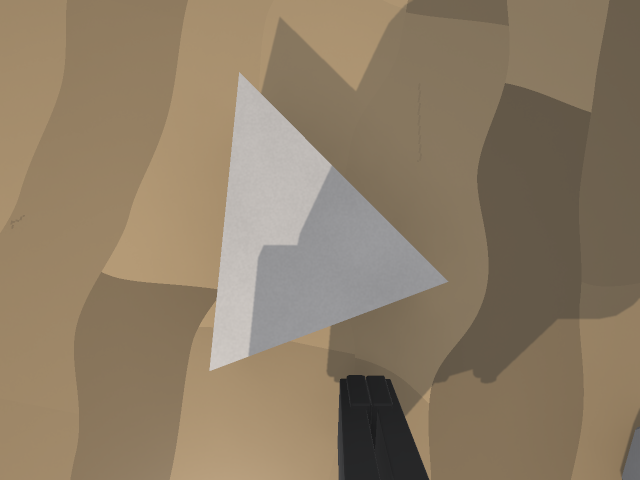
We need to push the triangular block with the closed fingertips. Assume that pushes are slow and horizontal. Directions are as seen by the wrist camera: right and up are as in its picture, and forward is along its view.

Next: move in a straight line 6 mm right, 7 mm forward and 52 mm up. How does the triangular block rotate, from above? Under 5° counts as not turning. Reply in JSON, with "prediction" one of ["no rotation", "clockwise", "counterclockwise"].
{"prediction": "counterclockwise"}

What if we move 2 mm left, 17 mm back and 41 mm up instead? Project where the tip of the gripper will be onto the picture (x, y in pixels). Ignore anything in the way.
(360, 288)
